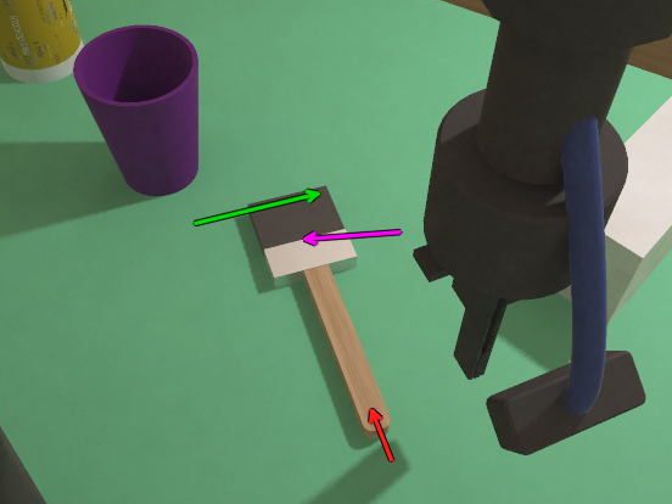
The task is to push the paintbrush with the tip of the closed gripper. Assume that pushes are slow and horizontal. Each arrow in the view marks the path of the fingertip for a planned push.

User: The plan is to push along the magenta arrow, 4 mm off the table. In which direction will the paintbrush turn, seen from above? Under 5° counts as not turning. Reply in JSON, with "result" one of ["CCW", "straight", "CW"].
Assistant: {"result": "CCW"}

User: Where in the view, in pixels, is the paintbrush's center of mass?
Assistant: [317, 274]

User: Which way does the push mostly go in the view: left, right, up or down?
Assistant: left
